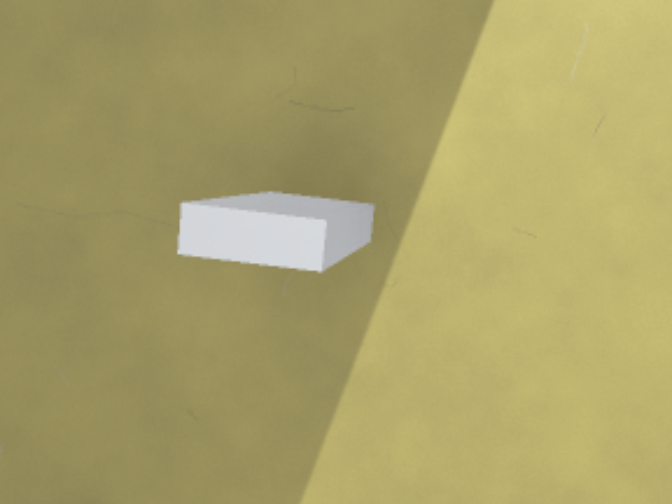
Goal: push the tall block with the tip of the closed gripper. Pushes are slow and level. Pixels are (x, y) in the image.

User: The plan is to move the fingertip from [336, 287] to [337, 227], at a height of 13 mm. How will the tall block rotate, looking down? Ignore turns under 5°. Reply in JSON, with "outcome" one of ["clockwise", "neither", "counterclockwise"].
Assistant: {"outcome": "counterclockwise"}
